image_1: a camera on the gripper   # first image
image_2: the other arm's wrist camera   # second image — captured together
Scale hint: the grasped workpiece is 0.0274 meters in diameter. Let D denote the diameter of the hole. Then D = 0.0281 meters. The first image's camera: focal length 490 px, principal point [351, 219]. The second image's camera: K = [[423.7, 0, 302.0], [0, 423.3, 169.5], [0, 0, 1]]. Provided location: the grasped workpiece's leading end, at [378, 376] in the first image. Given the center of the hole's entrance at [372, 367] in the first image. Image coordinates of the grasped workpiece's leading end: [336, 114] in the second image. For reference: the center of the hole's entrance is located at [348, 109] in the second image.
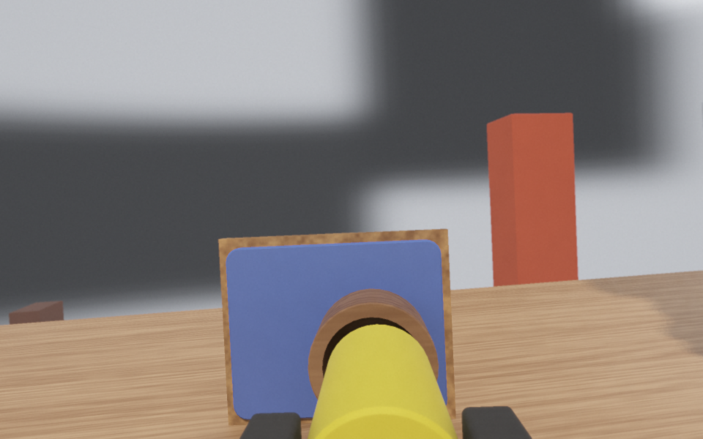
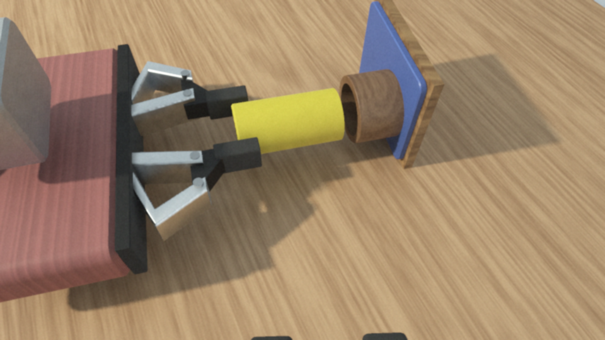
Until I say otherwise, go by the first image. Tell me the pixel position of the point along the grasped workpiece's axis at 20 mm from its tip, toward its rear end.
[380, 408]

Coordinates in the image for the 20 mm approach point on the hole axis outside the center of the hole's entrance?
[373, 395]

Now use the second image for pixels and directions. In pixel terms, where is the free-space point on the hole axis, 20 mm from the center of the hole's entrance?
[312, 116]

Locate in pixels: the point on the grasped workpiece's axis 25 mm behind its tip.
[290, 121]

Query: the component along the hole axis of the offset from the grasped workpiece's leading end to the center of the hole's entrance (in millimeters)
7.4

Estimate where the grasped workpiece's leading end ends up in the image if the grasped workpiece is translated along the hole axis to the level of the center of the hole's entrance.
[349, 111]

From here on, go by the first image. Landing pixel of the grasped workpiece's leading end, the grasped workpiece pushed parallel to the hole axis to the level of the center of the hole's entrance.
[378, 367]

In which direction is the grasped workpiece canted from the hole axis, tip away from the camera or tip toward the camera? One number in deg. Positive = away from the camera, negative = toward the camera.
0

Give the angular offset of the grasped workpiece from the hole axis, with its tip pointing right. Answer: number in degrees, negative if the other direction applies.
0

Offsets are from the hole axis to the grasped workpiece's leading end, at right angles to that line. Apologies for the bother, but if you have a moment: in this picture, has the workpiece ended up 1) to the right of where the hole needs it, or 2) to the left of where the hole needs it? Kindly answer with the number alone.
1

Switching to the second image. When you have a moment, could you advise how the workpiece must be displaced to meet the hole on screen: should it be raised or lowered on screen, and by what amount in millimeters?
Raised, 1.1 mm
